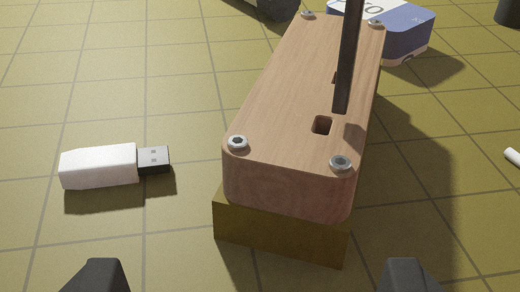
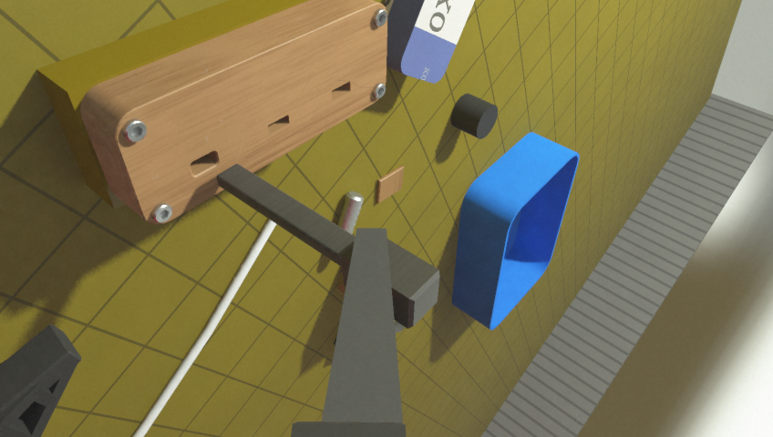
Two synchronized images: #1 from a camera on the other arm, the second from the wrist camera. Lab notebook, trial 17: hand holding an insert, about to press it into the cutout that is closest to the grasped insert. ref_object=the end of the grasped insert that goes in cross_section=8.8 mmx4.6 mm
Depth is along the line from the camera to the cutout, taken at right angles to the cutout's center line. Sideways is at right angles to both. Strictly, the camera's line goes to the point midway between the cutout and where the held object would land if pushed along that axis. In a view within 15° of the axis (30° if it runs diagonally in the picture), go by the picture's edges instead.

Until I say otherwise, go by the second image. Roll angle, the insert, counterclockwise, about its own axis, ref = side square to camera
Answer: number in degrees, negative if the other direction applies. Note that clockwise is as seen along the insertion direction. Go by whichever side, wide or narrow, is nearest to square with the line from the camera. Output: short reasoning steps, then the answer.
Across its leading end, its midline runs from (216, 181) to (238, 167)
Square to the camera, that would run from (220, 185) to (235, 163)
So it's rolled about 34° clockwise
Answer: -34

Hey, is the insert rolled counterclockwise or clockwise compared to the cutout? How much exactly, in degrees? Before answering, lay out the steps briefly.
Across its leading end, its midline runs from (216, 181) to (238, 167)
Matched to the cutout, that would run from (216, 181) to (238, 168)
So it's rolled about 1° counterclockwise
Answer: counterclockwise, 1 degree

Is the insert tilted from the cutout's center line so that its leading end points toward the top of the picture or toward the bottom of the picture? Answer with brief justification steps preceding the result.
Leading end at (227, 174)
50 mm back along its center line: (342, 247)
If it were straight, that would be at (339, 251)
The difference has a component of 5.2 px toward the top of the picture
At about 3.6 px/mm, that's 5.2 / 3.6 = 1.4 mm
Its back end leans asin(1.4 / 50) = 2° that way, so its leading end points toward the bottom of the picture
Answer: down

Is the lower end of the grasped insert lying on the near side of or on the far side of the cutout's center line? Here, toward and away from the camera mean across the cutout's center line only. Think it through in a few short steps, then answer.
The second image: leading end at (227, 174), cutout at (204, 164)
The first image: leading end at (340, 107), cutout at (322, 124)
Let g be the gap along the axis, d the offset away from the second image's camera, and s the offset downward in the second image
s ≈ -1.5 mm
In the second image it looks 7.6 mm out along the axis: 0.7 g + 0.71 d = 7.6
In the first image it looks 4.7 mm across the axis (right is positive): 0.89 d + 0.45 s = 4.7
Solving: g = 4.7 mm, d = 6.0 mm
Answer: far side
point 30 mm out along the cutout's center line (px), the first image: (334, 36)
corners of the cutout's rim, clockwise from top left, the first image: (317, 115), (333, 118), (328, 135), (311, 131)
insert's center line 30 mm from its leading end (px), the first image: (353, 14)
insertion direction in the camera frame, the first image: [-0.02, 0.78, 0.63]
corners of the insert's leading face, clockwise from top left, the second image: (215, 175), (237, 162), (239, 173), (218, 186)
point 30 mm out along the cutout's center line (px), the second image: (267, 207)
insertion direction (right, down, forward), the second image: [-0.75, -0.47, 0.47]
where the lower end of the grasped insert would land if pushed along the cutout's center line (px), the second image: (218, 168)
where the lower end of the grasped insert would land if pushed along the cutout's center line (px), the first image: (338, 119)
